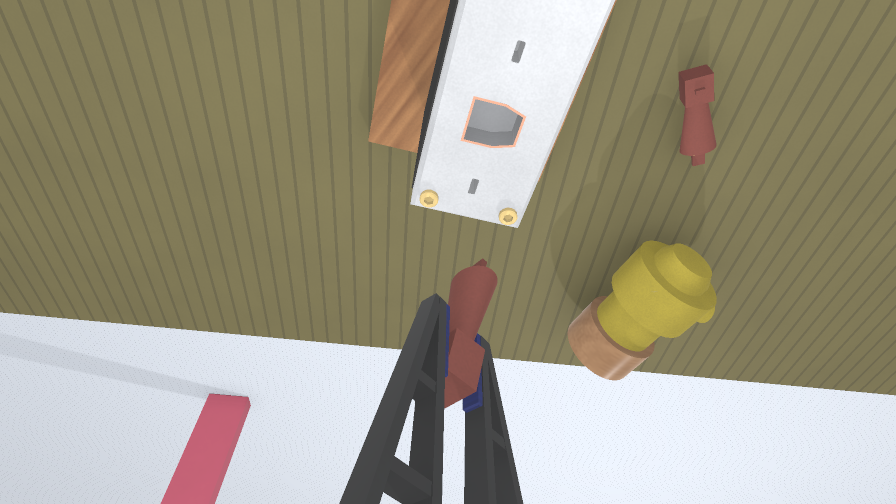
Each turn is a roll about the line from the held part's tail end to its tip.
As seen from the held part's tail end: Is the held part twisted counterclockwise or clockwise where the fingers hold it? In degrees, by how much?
counterclockwise, 12°
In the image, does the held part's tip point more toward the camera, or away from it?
away
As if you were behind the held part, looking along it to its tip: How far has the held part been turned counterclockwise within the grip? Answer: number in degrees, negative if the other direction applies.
12
